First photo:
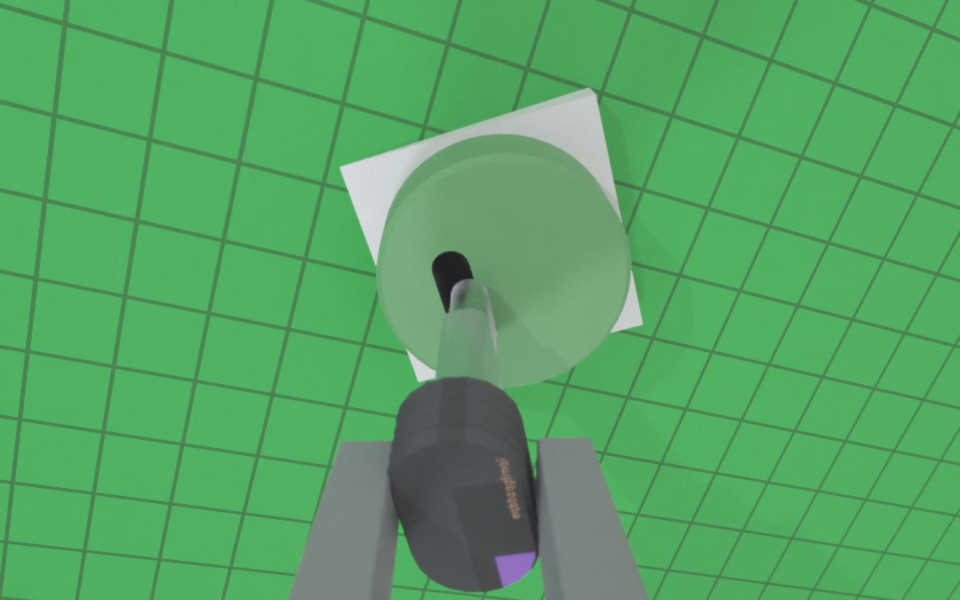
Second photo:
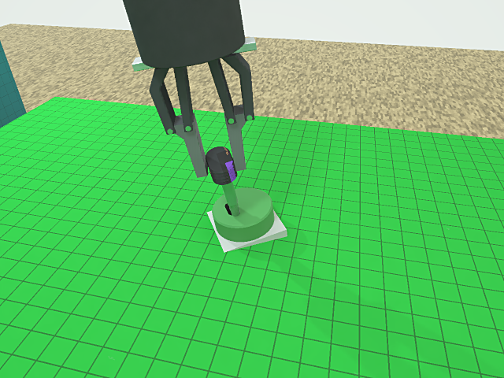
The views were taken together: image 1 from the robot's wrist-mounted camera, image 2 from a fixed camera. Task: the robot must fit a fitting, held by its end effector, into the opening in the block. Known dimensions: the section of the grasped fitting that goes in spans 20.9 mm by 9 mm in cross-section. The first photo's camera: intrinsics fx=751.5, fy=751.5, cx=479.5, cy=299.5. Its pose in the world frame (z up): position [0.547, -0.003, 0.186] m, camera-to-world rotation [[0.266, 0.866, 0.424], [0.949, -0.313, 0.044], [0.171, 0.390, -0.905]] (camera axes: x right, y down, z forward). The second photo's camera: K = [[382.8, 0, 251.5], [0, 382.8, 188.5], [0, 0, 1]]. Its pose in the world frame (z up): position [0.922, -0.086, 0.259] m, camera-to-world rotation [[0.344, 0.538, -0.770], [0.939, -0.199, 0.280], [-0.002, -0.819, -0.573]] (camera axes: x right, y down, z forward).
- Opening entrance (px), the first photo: [457, 289]
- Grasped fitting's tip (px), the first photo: [474, 313]
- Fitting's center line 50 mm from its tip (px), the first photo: [468, 451]
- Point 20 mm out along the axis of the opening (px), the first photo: [458, 327]
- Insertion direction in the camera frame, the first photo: [-0.03, -0.43, 0.90]
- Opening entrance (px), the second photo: [230, 208]
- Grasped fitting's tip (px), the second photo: [234, 209]
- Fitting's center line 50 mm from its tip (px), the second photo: [223, 172]
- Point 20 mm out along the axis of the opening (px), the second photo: [227, 193]
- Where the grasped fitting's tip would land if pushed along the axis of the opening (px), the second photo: [235, 211]
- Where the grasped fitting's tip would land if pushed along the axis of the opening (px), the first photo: [474, 308]

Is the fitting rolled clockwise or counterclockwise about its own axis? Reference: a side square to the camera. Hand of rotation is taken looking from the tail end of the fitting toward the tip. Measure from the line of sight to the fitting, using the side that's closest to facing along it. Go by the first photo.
Counterclockwise

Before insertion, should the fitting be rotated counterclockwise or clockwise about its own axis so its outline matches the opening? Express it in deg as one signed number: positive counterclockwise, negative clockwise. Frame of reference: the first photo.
+5

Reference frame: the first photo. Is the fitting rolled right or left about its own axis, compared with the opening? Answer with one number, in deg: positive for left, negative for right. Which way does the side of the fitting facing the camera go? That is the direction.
-5

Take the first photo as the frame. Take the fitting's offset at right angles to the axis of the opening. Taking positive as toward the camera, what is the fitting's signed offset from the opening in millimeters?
-5.4 mm

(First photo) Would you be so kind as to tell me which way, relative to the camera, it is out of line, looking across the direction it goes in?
Away from the camera

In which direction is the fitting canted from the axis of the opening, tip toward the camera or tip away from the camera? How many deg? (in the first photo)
Toward, 5°

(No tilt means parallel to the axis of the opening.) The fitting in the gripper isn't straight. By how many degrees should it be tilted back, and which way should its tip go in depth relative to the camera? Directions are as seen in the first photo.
5°, tip away from the camera

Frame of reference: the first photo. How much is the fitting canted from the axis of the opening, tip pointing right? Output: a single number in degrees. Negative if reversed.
+3

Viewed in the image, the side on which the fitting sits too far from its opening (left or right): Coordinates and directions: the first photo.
Right

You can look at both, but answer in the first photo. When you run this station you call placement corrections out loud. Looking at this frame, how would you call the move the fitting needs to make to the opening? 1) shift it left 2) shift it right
1

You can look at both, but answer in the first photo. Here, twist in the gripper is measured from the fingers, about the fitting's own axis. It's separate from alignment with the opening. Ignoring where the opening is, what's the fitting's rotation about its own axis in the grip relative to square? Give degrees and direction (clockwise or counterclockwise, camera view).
11° counterclockwise

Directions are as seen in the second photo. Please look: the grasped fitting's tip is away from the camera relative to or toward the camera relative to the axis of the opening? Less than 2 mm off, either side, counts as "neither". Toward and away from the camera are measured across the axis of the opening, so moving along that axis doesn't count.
Toward

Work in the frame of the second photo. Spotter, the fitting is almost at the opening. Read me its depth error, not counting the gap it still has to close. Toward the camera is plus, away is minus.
+5.7 mm
